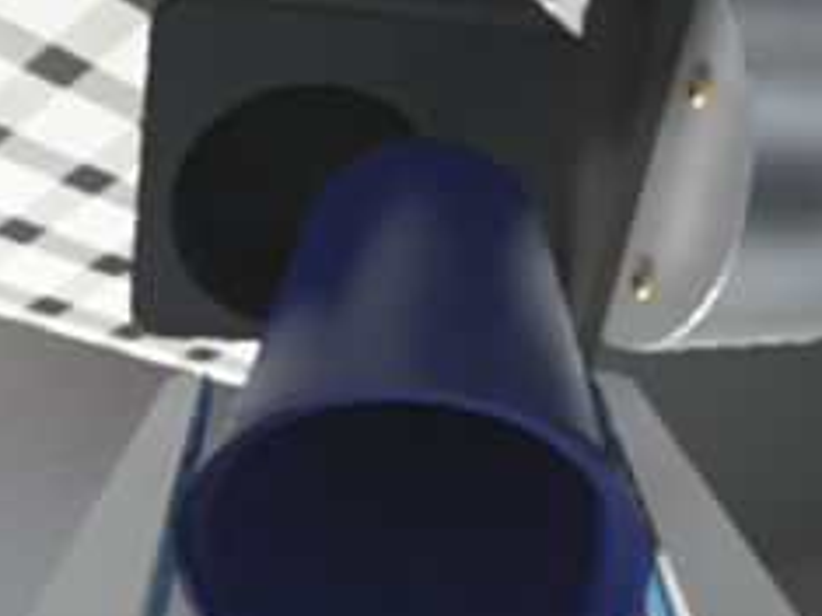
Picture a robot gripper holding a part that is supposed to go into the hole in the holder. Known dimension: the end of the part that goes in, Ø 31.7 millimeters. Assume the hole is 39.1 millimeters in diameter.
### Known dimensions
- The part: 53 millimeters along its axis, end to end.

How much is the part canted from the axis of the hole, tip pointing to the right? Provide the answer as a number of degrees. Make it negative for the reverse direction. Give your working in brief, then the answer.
Tip at [423, 244]
50 mm back along its center line: [409, 544]
If it were straight, that would be at [542, 527]
The difference has a component of 132.3 px to the left
At about 11.25 px/mm, that's 132.3 / 11.25 = 11.8 mm
Its tail end leans asin(11.8 / 50) = 14° that way, so its tip points to the right
So: 14

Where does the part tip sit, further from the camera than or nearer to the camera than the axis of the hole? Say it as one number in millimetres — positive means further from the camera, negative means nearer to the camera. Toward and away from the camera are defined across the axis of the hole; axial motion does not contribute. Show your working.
Tip at [423, 244], hole at [309, 212]
Gap along the axis ≈ 11.0 mm
Pushed straight in, it lands at [407, 206]
Its miss has a component of 24.1 px further from the camera
Scale that way ≈ 6.12 px/mm
Offset = 24.1 / 6.12 = 3.9 mm
So: 3.9

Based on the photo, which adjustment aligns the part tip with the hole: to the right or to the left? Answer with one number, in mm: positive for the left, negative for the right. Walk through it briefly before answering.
Tip at [423, 244], hole at [309, 212]
Gap along the axis ≈ 11.0 mm
Pushed straight in, it lands at [407, 206]
Its miss has a component of 95.3 px to the right
Scale that way ≈ 7.03 px/mm
Offset = 95.3 / 7.03 = 13.6 mm
So: 13.6

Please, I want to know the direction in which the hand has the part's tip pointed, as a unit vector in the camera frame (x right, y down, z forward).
[0.08, -0.47, 0.88]

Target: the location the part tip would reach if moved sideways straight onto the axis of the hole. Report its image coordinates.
[318, 252]
